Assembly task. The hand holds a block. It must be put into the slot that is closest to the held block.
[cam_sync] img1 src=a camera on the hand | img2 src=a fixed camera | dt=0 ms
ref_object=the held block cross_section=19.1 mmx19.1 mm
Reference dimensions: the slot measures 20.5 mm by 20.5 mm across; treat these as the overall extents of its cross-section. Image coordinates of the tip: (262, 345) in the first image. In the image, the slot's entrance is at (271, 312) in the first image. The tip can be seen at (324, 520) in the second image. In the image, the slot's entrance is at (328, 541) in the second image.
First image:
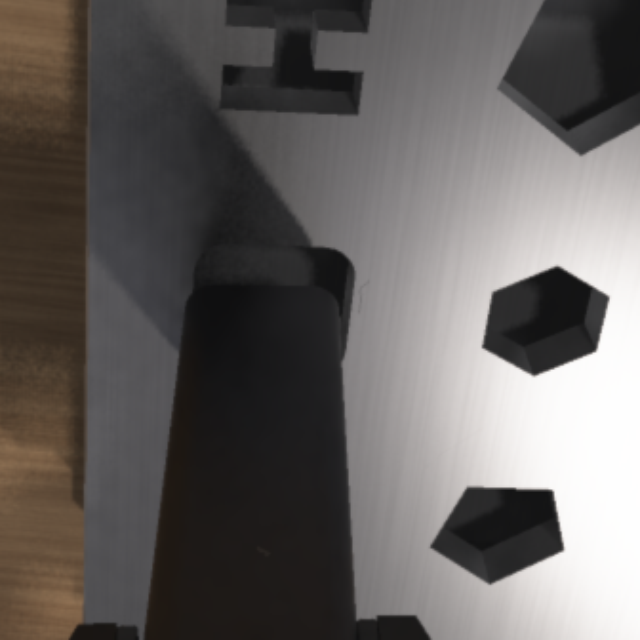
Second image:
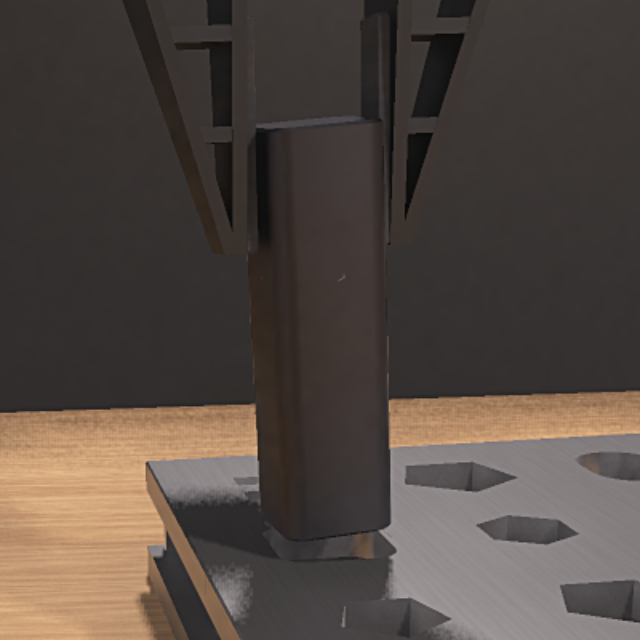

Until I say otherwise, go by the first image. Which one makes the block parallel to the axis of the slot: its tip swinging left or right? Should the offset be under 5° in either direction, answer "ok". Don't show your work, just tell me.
ok
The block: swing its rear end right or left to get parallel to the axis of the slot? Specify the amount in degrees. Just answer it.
Right, 3.2°
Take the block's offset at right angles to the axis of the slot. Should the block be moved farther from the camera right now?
No
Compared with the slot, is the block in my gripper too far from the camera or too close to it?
It's too far from the camera.
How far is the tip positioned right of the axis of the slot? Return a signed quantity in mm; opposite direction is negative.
-1
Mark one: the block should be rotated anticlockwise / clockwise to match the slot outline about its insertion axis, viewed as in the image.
clockwise
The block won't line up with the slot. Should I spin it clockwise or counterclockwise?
Spin it 4.7° clockwise.
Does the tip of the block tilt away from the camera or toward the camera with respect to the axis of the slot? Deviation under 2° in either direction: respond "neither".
neither
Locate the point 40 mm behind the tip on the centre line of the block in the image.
(254, 600)
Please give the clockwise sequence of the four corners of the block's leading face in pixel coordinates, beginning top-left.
(188, 285), (335, 286), (333, 401), (193, 400)
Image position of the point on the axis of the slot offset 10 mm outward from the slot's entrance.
(274, 361)
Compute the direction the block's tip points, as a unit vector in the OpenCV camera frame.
[0.02, -0.47, 0.88]
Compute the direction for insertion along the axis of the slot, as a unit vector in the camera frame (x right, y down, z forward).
[-0.03, -0.46, 0.89]
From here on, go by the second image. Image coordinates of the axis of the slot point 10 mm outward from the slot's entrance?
(329, 486)
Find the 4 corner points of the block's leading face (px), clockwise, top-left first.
(259, 512), (356, 499), (394, 528), (290, 543)
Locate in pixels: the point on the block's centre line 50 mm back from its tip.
(314, 226)
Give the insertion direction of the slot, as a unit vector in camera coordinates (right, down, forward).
[0.03, 0.95, 0.30]
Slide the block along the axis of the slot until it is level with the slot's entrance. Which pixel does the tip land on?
(324, 545)
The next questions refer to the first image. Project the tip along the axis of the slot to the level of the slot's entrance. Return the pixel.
(261, 323)
